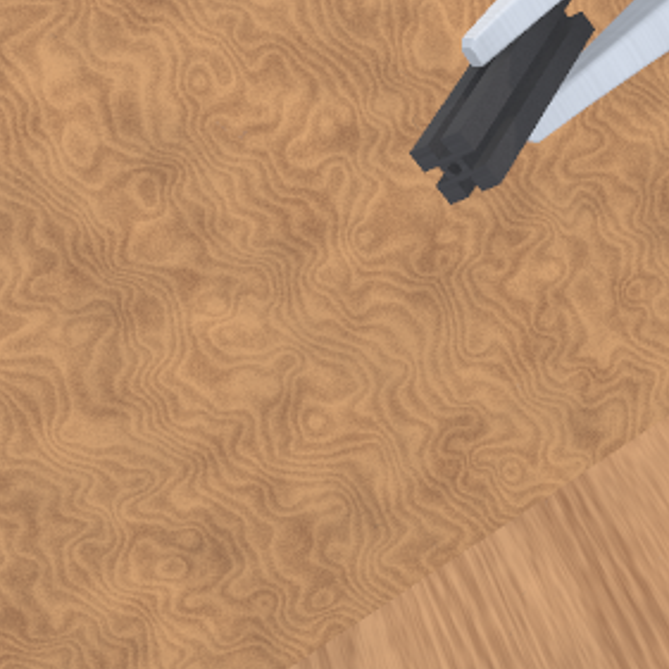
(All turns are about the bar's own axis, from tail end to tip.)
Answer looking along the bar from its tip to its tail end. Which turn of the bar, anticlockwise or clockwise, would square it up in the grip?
Clockwise
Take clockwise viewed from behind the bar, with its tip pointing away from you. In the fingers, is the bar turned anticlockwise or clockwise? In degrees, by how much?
6° clockwise
